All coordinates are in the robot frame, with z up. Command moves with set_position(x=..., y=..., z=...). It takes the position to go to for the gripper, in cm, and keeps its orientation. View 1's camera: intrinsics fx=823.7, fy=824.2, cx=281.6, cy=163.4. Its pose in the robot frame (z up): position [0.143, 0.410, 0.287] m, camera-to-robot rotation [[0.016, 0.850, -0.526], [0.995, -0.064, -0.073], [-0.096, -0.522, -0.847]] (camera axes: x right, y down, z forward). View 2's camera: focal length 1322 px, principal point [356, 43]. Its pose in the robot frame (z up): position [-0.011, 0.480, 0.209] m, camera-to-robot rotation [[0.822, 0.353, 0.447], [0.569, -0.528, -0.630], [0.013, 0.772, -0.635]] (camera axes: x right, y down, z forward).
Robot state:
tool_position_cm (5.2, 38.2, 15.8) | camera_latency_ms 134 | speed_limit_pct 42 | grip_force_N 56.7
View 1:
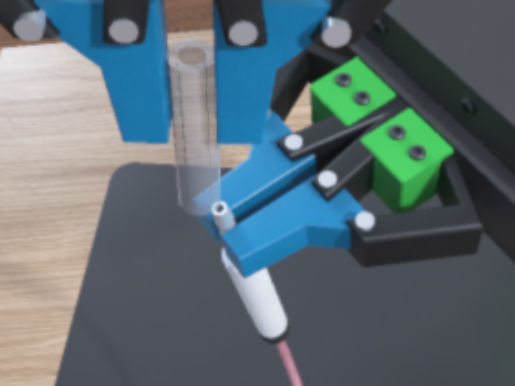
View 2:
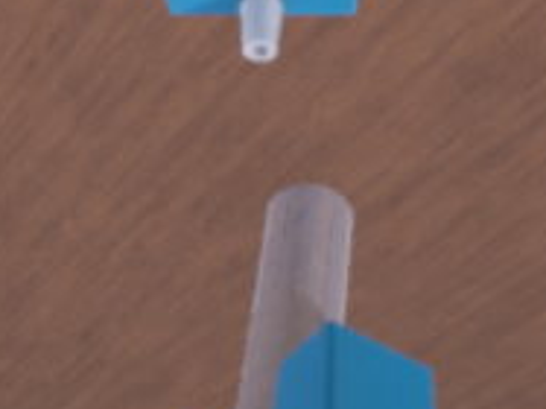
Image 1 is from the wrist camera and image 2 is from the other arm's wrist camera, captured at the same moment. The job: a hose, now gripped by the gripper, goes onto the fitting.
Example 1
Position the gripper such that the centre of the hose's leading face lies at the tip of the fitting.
set_position(x=4.4, y=38.3, z=14.0)

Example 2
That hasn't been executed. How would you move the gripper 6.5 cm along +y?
set_position(x=5.2, y=44.7, z=15.8)
